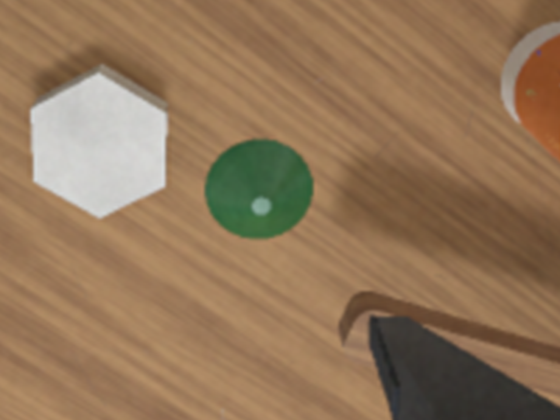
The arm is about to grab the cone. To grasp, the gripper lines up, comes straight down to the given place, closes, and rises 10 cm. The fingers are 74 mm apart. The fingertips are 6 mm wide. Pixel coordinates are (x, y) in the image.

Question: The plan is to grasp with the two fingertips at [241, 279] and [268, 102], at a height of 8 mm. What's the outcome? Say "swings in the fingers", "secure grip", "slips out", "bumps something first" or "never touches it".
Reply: slips out
